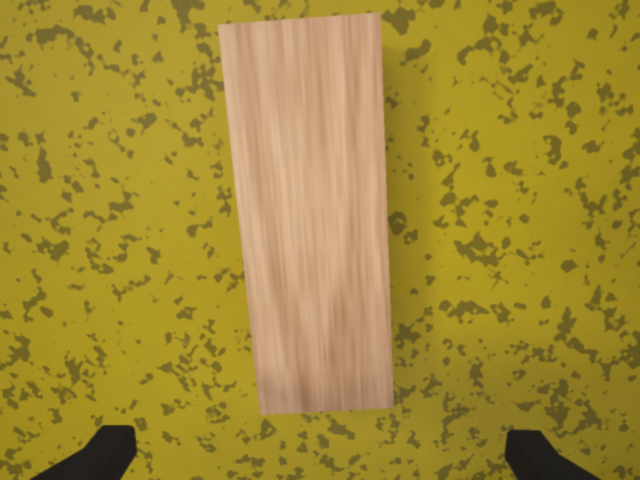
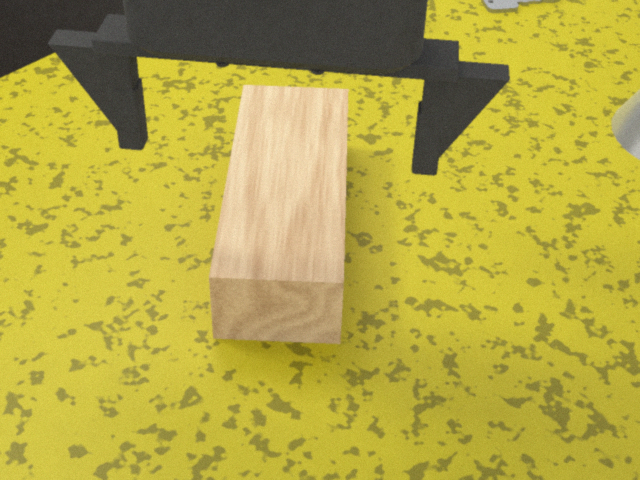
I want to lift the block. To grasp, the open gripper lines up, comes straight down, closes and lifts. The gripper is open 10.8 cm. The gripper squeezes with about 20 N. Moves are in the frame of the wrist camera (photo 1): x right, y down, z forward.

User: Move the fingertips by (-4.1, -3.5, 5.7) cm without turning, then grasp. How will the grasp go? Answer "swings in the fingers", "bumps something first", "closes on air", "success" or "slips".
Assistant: bumps something first

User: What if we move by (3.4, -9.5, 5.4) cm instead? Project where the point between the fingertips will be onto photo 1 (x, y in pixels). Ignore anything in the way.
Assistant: (400, 156)

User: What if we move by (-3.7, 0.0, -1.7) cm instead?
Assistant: (175, 474)

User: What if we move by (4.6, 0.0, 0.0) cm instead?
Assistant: (478, 442)
